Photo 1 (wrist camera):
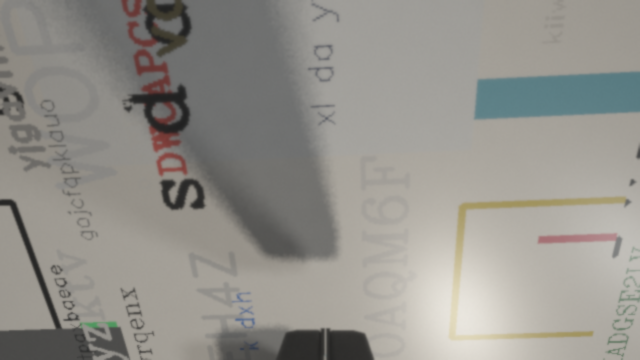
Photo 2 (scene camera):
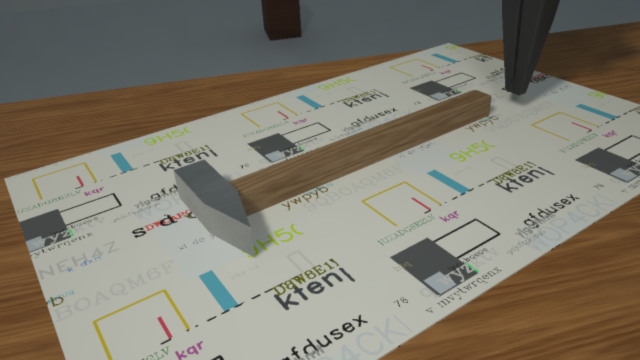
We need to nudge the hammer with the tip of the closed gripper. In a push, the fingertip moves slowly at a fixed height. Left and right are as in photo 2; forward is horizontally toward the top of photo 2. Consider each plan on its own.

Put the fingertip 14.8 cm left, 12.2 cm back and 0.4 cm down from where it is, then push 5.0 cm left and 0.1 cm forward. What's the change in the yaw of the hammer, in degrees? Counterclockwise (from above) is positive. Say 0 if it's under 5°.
15

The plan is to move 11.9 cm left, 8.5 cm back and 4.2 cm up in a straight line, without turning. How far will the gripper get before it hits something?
All the way

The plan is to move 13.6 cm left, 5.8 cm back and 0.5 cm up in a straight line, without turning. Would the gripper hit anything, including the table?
Yes.

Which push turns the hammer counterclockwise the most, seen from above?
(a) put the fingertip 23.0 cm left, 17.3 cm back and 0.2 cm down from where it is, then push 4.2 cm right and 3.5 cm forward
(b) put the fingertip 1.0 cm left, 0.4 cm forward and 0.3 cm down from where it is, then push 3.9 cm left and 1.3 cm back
(a)

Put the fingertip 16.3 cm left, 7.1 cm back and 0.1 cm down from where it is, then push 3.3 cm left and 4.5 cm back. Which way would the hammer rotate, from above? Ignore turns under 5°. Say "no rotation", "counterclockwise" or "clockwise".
clockwise

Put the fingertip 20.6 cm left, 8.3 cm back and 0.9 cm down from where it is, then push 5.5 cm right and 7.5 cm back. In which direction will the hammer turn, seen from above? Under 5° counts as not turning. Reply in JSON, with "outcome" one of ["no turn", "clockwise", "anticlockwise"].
{"outcome": "clockwise"}

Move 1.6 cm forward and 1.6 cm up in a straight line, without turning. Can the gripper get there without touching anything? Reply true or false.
true

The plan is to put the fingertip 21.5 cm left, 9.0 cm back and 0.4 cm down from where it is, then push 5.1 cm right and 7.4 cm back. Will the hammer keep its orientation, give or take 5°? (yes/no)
no

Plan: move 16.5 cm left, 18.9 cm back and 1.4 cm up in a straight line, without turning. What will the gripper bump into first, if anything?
Nothing

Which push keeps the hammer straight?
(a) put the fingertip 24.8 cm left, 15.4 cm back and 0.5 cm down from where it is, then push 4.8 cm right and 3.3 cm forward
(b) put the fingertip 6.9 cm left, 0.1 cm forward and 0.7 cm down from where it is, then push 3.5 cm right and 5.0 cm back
(a)

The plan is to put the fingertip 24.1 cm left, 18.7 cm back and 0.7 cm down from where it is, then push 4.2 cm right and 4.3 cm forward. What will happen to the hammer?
It slides, and turns counterclockwise by about 5° (seen from above).

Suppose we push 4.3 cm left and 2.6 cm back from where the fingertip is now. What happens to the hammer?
It slides along with almost no turn.

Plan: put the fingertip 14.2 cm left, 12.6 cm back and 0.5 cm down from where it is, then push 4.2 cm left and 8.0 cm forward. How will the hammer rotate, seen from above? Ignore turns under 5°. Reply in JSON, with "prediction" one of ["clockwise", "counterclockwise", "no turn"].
{"prediction": "counterclockwise"}

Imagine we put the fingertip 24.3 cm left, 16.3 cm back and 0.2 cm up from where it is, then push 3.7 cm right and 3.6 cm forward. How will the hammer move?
It slides along with almost no turn.

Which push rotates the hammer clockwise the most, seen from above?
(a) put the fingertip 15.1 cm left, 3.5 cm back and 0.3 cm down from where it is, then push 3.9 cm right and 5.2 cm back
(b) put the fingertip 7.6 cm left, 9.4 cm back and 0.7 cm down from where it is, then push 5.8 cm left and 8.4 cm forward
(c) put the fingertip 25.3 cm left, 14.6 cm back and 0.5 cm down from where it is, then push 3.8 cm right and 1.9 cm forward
(a)
